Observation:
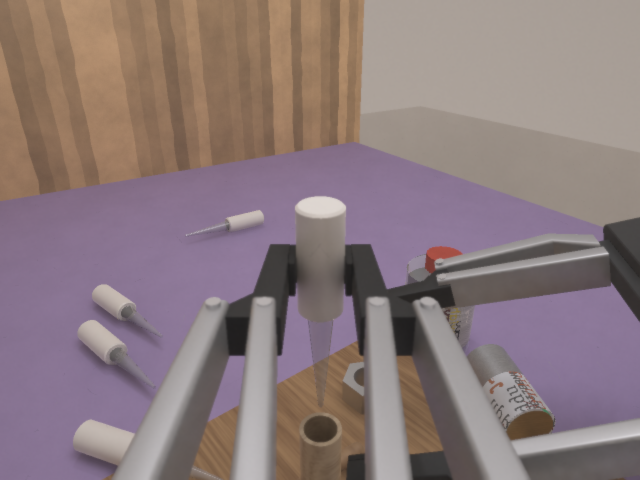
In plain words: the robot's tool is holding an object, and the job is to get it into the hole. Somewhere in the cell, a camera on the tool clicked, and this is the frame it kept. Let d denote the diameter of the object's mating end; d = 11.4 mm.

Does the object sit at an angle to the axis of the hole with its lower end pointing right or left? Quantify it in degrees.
0°
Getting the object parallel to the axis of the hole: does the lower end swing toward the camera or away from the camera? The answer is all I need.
toward
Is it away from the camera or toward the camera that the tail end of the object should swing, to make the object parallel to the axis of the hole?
away
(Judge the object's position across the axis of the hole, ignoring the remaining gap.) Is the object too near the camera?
No
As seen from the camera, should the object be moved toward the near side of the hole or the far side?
near
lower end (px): (320, 405)
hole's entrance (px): (320, 428)
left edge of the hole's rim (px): (303, 428)
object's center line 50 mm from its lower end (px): (320, 316)
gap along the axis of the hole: 5 mm
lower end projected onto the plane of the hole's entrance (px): (320, 413)
